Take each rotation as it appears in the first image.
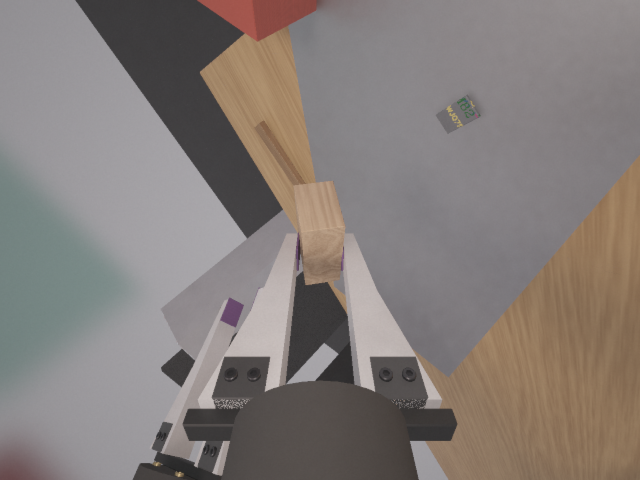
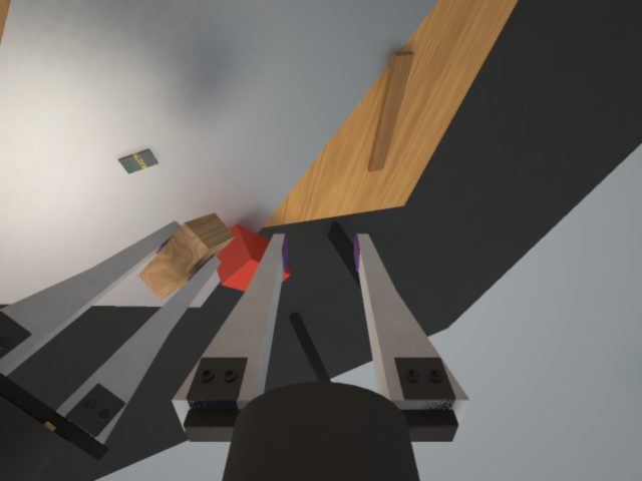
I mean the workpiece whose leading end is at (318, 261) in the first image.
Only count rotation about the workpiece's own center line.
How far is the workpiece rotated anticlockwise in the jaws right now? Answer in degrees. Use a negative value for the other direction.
10

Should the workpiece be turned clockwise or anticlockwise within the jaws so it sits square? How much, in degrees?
Clockwise, 10°
